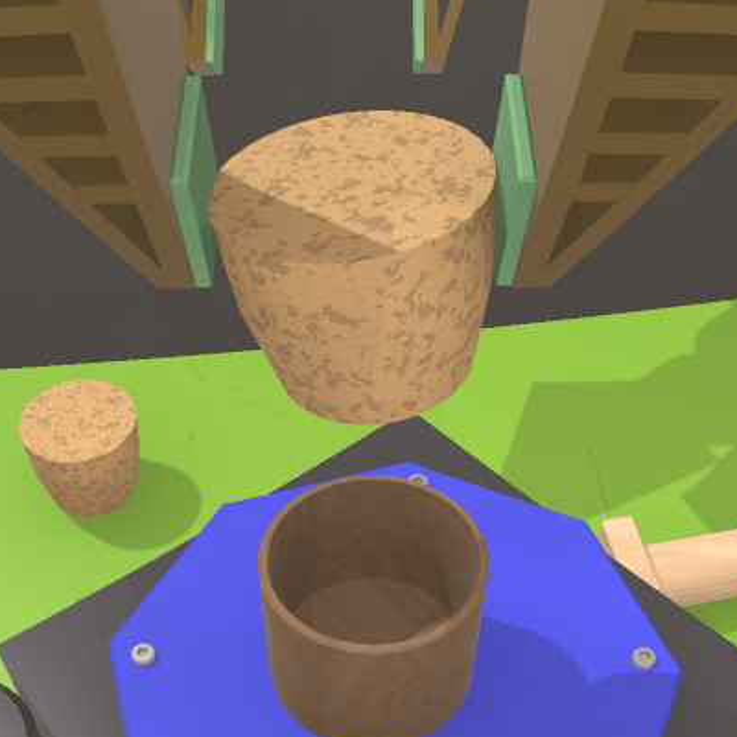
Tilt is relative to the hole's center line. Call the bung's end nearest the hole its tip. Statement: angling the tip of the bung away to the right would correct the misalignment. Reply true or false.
false

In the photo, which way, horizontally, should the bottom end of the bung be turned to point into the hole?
Left

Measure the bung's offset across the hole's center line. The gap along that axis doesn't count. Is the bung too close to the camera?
No.

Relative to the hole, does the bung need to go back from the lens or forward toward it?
Forward toward the lens, 4.9 mm.
